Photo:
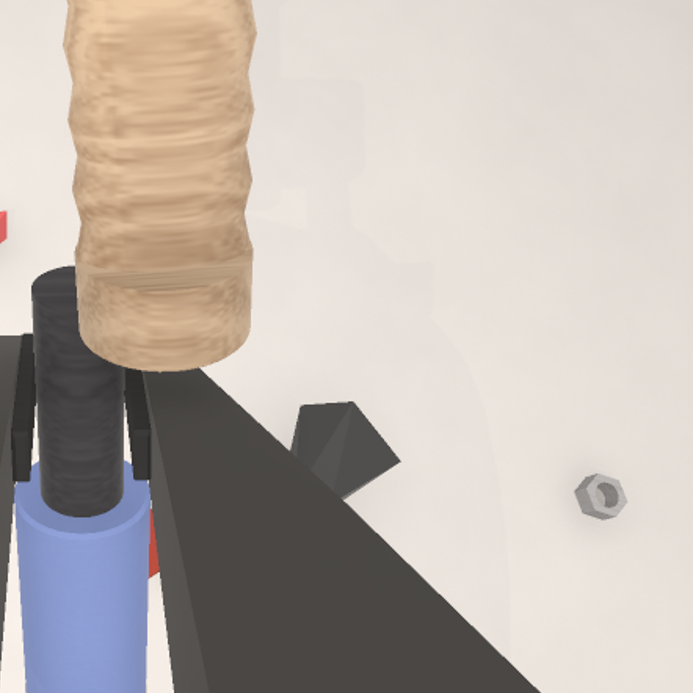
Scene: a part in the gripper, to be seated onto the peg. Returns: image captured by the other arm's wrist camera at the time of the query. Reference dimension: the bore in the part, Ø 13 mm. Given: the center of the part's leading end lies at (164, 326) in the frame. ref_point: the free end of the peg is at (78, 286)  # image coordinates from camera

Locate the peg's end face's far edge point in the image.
(79, 265)
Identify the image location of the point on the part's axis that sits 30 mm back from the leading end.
(160, 79)
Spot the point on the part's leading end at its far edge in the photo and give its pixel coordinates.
(161, 285)
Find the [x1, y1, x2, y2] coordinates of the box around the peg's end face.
[31, 265, 124, 310]
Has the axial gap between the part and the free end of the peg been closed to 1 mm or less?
yes
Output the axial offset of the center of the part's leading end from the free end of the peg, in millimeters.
0.5 mm
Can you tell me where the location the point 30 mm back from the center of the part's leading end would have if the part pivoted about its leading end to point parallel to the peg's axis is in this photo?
(171, 78)
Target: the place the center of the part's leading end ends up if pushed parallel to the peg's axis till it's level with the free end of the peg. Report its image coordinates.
(164, 330)
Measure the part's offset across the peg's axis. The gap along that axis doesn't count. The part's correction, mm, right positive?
-10.6 mm
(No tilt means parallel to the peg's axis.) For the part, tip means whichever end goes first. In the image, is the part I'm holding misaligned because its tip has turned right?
Yes
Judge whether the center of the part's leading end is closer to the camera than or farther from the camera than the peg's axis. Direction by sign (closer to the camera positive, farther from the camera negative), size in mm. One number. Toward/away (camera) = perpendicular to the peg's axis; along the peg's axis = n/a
10.7
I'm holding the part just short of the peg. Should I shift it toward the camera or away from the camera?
I should shift it away from the camera.
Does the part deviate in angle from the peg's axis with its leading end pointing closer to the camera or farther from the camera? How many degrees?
0°
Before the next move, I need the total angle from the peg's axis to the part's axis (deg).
2°
